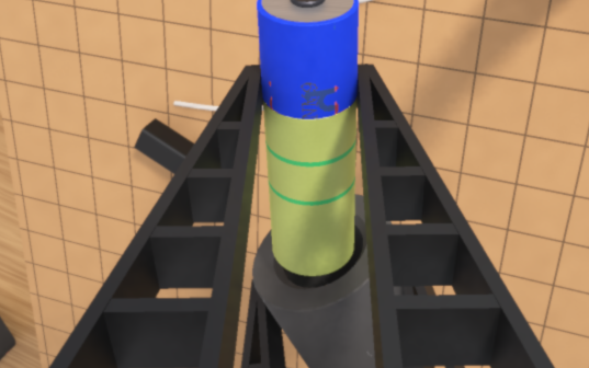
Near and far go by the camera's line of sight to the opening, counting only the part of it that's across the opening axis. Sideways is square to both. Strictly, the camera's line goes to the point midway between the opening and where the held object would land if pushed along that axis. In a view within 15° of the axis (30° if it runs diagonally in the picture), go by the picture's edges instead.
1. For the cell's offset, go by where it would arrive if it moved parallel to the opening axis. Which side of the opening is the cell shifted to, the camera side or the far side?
The camera side, 4.5 mm.

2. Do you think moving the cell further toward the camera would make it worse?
Yes

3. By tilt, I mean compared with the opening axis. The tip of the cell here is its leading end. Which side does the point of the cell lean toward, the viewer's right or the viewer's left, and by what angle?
The viewer's left, 20°

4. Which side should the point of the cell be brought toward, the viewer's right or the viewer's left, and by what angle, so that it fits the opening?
The viewer's right, 20°
